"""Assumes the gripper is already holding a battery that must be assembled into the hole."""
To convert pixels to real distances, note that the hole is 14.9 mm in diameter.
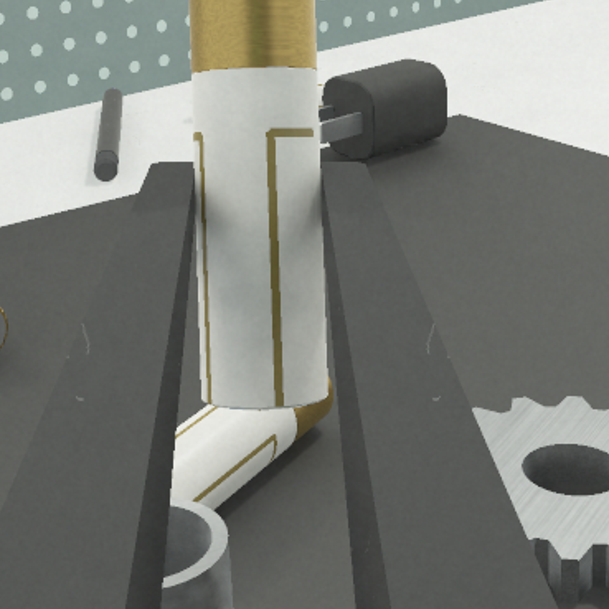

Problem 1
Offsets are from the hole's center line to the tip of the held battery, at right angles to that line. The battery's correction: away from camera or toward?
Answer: Toward the camera.
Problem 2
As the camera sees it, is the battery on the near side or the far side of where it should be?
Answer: the far side
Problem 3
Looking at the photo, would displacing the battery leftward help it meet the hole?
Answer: Yes
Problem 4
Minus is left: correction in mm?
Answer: -14.4 mm
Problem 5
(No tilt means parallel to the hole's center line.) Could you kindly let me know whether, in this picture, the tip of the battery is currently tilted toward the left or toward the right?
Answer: The tip is tilted toward the left.
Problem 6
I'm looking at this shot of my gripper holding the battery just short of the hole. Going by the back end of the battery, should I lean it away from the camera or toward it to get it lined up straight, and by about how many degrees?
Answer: Toward the camera, 18°
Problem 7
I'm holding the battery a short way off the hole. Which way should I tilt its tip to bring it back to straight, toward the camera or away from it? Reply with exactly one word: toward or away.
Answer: away
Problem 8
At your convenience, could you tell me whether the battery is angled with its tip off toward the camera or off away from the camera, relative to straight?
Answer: Toward
